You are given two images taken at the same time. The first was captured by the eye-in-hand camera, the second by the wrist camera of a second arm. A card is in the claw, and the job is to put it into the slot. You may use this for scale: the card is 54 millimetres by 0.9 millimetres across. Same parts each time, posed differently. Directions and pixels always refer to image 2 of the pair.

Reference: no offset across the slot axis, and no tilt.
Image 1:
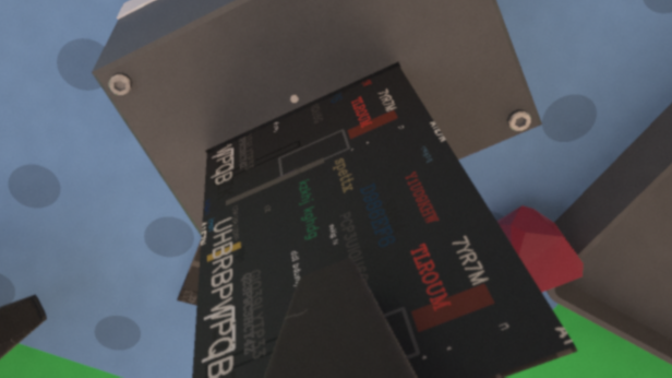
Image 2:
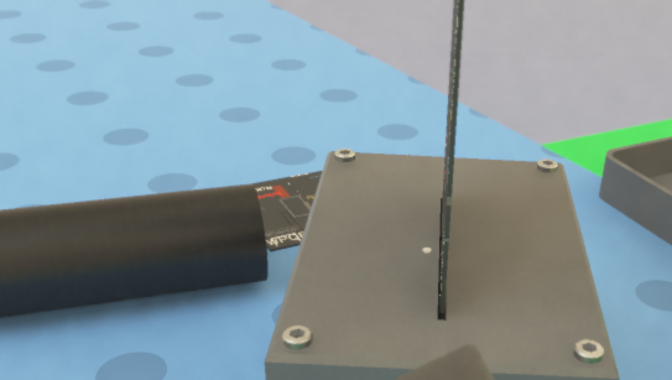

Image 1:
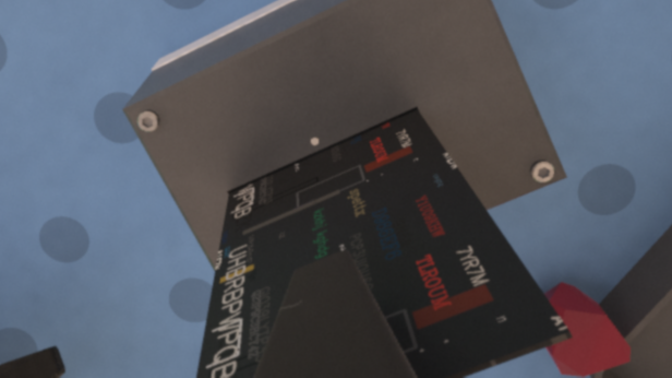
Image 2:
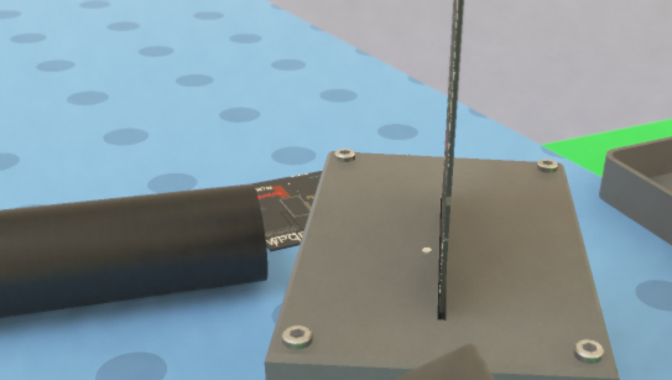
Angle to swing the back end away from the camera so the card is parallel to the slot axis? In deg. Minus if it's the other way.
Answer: -0.1
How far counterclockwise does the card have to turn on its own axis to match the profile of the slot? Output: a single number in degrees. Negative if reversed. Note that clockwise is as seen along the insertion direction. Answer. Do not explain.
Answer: 0.0
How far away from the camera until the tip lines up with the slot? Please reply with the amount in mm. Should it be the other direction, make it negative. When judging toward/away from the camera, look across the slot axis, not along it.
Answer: -0.1
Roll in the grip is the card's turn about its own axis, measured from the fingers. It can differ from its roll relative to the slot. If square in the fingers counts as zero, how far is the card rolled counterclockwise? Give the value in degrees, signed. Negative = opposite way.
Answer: 0.0
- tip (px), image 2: (442, 246)
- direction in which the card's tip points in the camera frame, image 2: [-0.05, 0.83, 0.55]

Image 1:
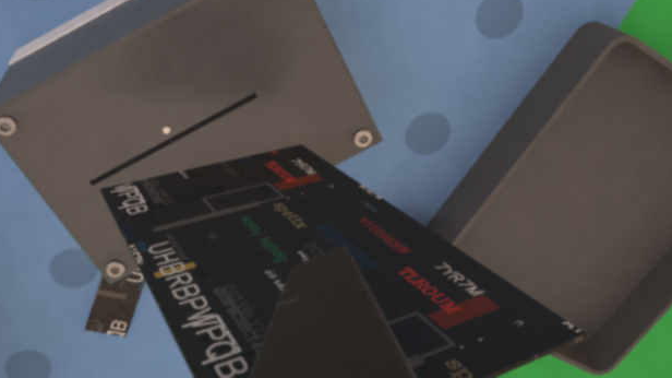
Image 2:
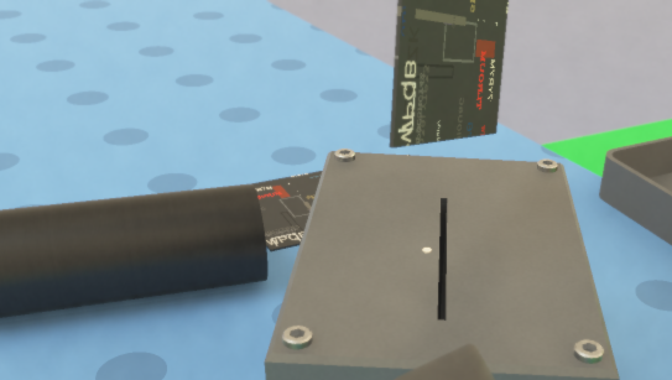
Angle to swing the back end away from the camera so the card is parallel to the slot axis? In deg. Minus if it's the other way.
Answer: -17.1
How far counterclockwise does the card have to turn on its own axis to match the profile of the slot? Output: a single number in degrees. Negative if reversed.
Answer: 26.1
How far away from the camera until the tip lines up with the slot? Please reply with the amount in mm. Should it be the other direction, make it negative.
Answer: -8.9
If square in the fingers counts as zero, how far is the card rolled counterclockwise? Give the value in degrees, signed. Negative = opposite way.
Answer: -25.7
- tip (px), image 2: (449, 139)
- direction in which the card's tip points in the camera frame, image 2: [-0.08, 0.96, 0.28]

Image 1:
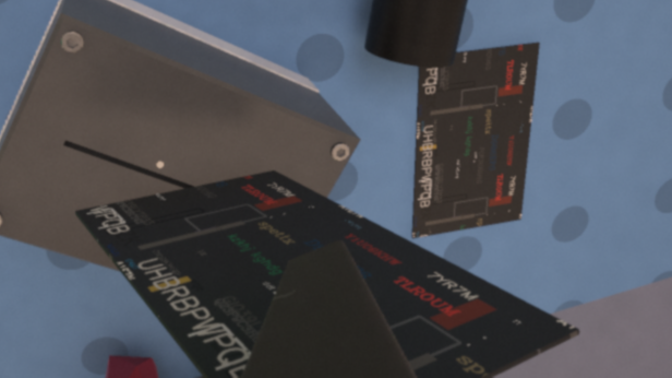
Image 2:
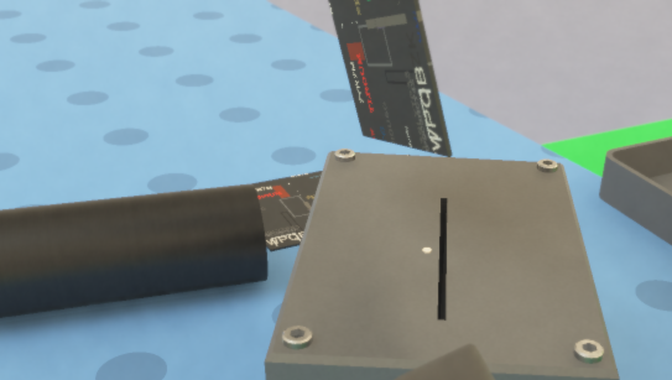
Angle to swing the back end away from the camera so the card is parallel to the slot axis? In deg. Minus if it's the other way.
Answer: -13.1
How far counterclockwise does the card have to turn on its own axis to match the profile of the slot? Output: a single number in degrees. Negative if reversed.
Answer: -24.6
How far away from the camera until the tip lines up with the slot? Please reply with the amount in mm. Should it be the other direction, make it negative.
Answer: -1.0
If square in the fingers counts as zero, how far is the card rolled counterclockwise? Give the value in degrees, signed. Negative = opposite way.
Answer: -30.0
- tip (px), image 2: (401, 145)
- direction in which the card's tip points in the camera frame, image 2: [0.22, 0.91, 0.34]

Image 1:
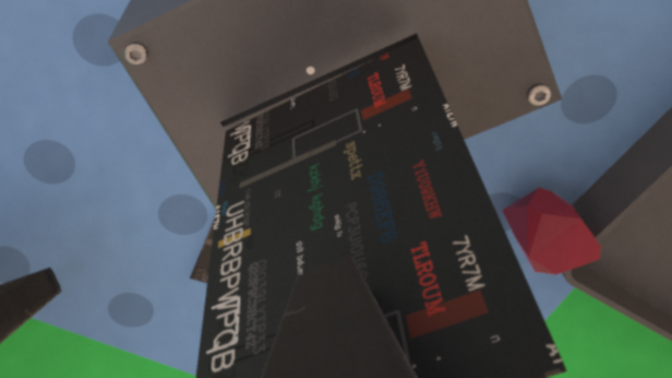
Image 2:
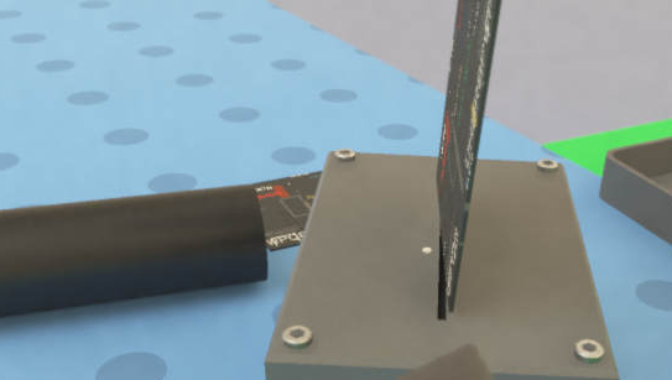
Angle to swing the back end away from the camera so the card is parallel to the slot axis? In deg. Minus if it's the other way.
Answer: 4.4
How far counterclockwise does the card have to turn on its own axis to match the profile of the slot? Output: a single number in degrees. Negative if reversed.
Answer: -4.1
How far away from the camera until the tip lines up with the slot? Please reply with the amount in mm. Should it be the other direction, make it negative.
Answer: 0.0
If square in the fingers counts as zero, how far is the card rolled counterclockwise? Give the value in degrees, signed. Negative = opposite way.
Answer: 4.0
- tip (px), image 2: (443, 238)
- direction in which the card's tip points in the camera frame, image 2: [-0.11, 0.78, 0.61]
